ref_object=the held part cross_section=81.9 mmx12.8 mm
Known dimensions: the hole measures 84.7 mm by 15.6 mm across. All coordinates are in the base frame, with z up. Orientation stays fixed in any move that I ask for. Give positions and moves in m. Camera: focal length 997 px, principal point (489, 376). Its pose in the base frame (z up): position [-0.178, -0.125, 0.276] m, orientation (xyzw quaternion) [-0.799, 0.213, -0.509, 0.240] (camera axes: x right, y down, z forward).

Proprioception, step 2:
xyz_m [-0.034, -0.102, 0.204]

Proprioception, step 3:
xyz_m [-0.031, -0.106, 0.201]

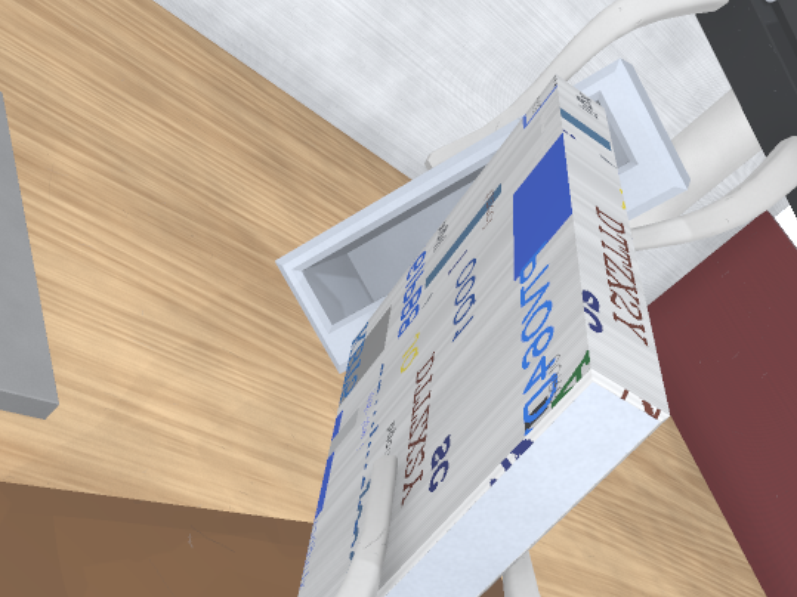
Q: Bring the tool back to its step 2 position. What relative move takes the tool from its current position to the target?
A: [-0.003, 0.004, 0.003]

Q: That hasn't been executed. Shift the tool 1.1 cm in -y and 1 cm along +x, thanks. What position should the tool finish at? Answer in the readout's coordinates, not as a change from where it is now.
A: [-0.021, -0.117, 0.201]
